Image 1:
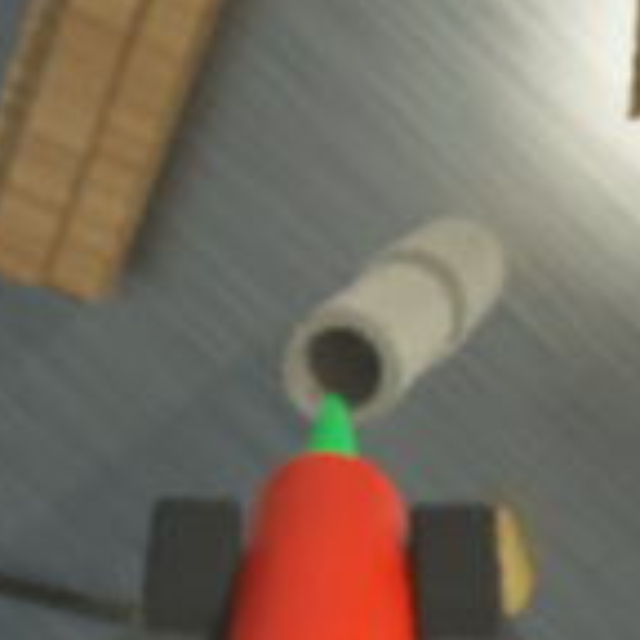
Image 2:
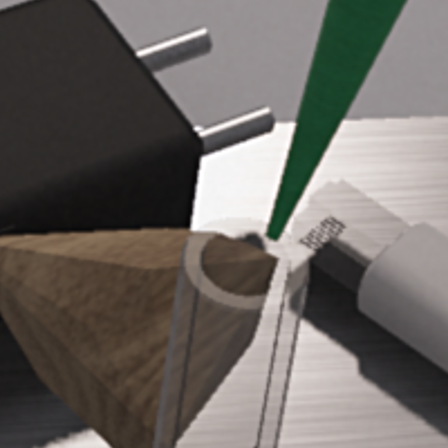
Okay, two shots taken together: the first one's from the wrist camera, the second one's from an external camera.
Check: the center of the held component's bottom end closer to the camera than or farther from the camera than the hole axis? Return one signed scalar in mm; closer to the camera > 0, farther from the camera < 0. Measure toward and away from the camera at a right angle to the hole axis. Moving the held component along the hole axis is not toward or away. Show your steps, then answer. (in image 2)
Image 2: tip at [272, 235], hole at [245, 262]
Image 1: tip at [332, 403], hole at [340, 369]
Let g be the gap along the axis, d the offset away from image 2's camera, and s the offset to the right in image 2
s ≈ 2.6 mm
In image 2 it looks 3.4 mm out along the axis: 0.67 g + 0.74 d = 3.4
In image 1 it looks 3.2 mm out along the axis: 0.24 g - 0.95 d + 0.18 s = 3.2
Solving: g = 6.5 mm, d = -1.2 mm
Answer: 1.2
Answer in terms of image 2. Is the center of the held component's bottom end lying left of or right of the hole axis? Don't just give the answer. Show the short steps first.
Tip at [272, 235], hole at [245, 262]
Gap along the axis ≈ 6.5 mm
Pushed straight in, it lands at [266, 274]
Its miss has a component of 22.6 px right
Scale that way ≈ 8.82 px/mm
Offset = 22.6 / 8.82 = 2.6 mm
Answer: Right
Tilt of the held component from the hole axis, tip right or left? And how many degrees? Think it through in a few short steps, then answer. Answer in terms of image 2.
Tip at [272, 235]
30 mm back along its center line: [351, 37]
If it were straight, that would be at [304, 46]
The difference has a component of 44.8 px right
At about 9.39 px/mm, that's 44.8 / 9.39 = 4.8 mm
Its tail end leans asin(4.8 / 30) = 9° that way, so its tip points left
Answer: 9 degrees left
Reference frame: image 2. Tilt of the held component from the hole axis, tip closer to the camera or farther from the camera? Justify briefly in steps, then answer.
If it were straight, the held component would be seen about 43° from end-on
It's seen about 50° from end-on
Its tail end leans 50 - 43 = 7° farther from the camera, so its tip points closer to the camera
Answer: Closer
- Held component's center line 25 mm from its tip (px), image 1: [329, 464]
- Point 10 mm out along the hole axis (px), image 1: [324, 383]
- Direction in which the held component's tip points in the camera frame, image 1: [0.02, -0.37, 0.93]
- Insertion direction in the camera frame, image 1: [0.19, -0.29, 0.94]
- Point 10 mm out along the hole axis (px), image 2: [254, 202]
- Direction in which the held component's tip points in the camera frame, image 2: [-0.26, 0.73, 0.63]
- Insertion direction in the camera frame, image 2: [-0.09, 0.70, 0.71]
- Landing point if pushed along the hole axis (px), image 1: [341, 393]
